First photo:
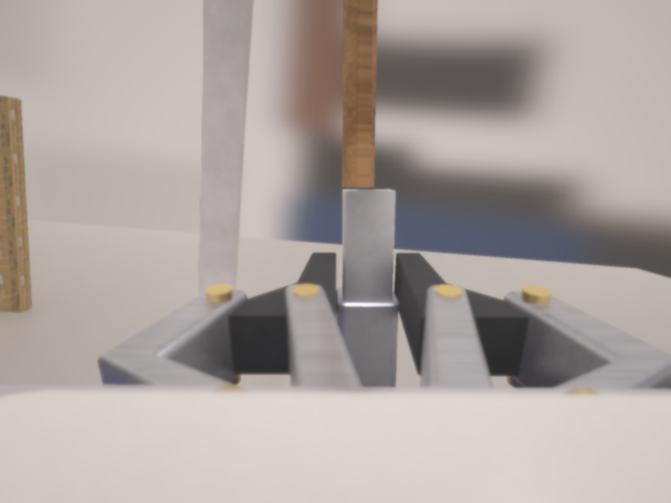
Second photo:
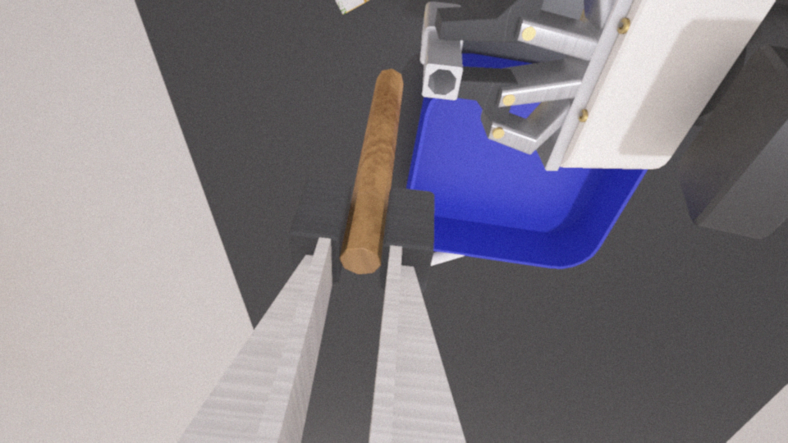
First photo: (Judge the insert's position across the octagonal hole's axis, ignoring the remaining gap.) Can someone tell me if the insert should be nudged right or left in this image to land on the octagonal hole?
It should be nudged right.
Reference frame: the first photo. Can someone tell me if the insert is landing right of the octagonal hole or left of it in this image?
It's landing left of it.
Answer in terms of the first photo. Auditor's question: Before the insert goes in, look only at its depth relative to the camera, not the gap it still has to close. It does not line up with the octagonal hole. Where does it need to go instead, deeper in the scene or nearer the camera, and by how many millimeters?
Nearer the camera, 16.7 mm
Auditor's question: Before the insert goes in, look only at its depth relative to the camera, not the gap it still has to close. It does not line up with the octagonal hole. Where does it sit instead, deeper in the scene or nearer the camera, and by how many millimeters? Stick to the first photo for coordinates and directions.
Deeper in the scene, 16.7 mm
